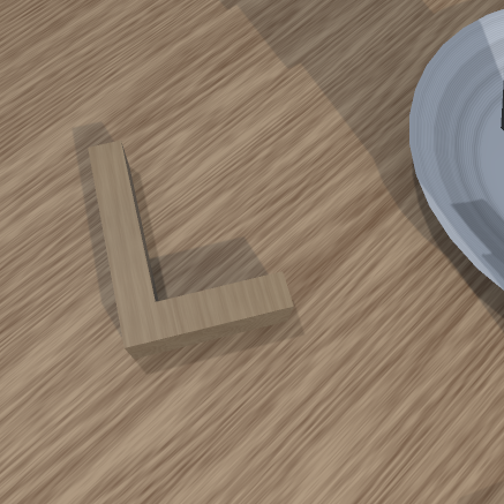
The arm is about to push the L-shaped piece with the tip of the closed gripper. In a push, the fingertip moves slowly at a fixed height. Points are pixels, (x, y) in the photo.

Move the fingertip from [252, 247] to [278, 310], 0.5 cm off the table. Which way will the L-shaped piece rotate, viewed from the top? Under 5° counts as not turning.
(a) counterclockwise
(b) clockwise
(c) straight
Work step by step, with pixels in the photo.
In the photo, it goes mostly down.
The center of mass is at [160, 268]. Projected to the push's height, it's at [162, 273].
The push's line passes right of the center of mass.
Pushing down, right of the center of mass, turns it clockwise.
Answer: b
